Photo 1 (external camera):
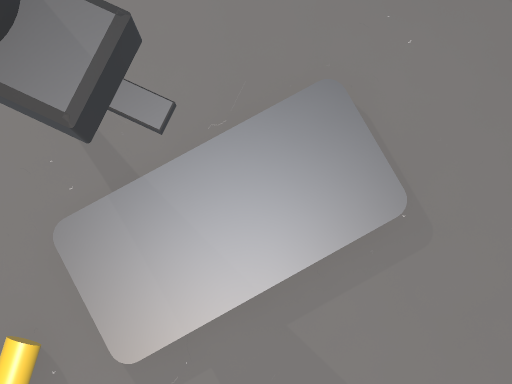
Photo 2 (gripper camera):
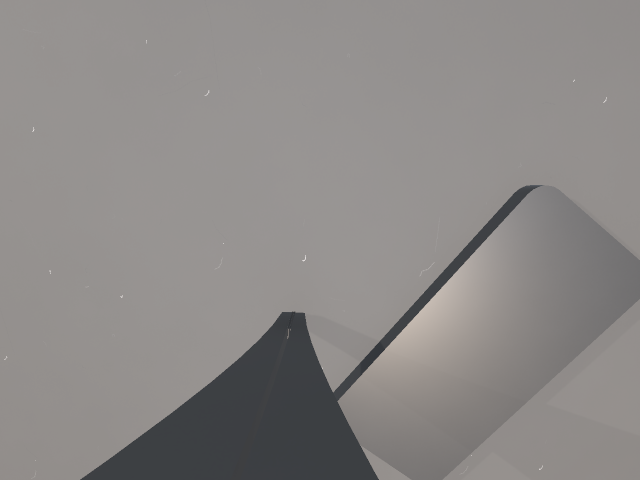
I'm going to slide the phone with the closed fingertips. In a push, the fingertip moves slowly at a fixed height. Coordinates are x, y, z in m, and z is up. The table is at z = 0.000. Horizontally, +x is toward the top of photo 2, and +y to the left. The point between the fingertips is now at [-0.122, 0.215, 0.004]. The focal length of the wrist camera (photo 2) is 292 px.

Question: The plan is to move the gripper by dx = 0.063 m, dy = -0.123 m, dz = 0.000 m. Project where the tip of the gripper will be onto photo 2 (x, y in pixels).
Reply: [561, 191]

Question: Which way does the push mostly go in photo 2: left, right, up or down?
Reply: right

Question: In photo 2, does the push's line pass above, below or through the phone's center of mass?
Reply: Above it

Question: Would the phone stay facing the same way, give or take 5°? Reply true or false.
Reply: false

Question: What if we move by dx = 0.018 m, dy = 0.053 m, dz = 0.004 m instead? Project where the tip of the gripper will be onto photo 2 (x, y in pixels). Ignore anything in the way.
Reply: [182, 284]
